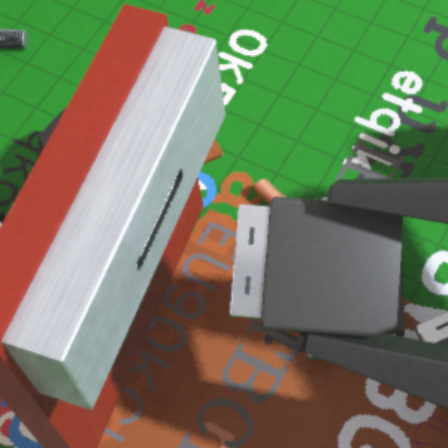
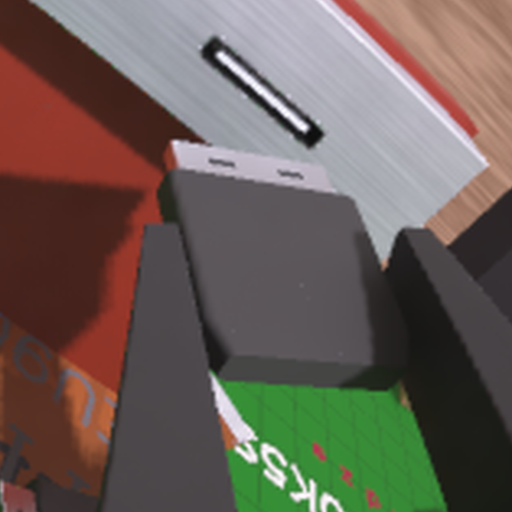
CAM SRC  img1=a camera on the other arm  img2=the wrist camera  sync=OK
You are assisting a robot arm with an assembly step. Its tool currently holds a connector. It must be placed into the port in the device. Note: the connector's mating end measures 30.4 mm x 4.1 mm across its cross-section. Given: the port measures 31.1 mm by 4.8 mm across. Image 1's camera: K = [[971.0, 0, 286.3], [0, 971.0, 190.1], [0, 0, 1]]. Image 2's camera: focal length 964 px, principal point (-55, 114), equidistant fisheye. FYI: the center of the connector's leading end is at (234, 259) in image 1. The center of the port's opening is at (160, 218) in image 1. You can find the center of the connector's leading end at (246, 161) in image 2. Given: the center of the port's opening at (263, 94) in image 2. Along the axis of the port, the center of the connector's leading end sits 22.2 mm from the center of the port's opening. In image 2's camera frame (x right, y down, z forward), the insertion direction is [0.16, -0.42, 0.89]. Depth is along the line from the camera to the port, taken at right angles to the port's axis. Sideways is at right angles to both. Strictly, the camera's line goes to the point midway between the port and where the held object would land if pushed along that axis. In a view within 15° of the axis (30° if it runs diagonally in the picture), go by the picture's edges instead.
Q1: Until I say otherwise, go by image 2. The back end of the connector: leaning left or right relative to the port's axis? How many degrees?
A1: 3° right

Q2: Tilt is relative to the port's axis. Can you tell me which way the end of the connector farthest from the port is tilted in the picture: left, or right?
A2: Right

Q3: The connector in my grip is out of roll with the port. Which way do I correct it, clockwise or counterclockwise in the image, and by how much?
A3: Clockwise, by 23°.

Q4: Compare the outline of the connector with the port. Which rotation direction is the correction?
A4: Clockwise

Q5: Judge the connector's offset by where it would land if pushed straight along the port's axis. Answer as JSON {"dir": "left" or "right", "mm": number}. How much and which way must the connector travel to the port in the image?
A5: {"dir": "right", "mm": 6.6}

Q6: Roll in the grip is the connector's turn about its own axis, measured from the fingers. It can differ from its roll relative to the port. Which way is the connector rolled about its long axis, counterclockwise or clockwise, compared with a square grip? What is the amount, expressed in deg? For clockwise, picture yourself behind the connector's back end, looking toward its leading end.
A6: 13° clockwise

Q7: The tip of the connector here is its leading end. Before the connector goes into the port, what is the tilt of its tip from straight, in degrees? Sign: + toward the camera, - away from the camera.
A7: +16°

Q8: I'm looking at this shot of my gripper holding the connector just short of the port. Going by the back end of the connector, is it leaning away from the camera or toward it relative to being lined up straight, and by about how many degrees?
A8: Away from the camera, 16°
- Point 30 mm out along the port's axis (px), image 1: (263, 249)
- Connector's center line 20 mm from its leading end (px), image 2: (275, 246)
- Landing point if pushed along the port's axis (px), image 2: (232, 107)
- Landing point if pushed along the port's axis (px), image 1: (159, 237)

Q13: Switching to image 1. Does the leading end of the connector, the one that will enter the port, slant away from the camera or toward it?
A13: toward

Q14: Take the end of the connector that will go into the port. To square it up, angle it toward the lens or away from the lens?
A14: Away from the lens
